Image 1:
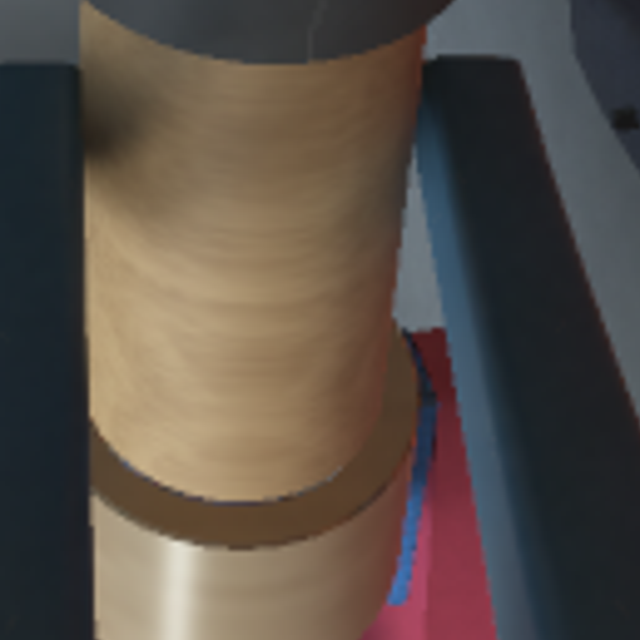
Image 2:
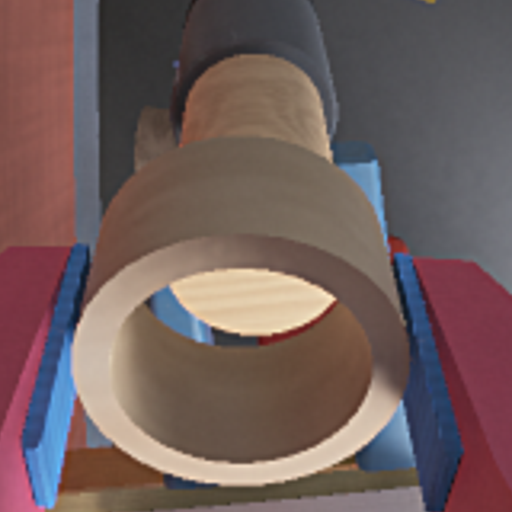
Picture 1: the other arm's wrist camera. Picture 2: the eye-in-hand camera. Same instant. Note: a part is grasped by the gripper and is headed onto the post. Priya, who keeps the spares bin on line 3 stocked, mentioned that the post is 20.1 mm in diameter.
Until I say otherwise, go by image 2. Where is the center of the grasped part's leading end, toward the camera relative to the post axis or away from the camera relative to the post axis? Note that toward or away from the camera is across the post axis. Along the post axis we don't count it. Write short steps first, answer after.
Leading end at [240, 263], post at [257, 264]
Gap along the axis ≈ 9.4 mm
Pushed straight on, it lands at [240, 210]
Its miss has a component of 53.9 px toward the camera
Scale that way ≈ 7.83 px/mm
Offset = 53.9 / 7.83 = 6.9 mm
So: Toward

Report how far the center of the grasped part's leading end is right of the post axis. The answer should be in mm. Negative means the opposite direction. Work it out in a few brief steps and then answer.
Leading end at [240, 263], post at [257, 264]
Gap along the axis ≈ 9.4 mm
Pushed straight on, it lands at [240, 210]
Its miss has a component of 15.6 px left
Scale that way ≈ 9.45 px/mm
Offset = 15.6 / 9.45 = 1.7 mm
So: -1.7
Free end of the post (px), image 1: [230, 367]
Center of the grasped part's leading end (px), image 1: [228, 374]
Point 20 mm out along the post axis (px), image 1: [219, 557]
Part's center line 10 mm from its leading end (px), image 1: [223, 465]
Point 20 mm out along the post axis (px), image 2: [260, 393]
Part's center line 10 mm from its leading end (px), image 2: [240, 331]
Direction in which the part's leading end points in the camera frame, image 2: [-0.04, -0.69, 0.72]
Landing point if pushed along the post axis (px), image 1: [234, 283]
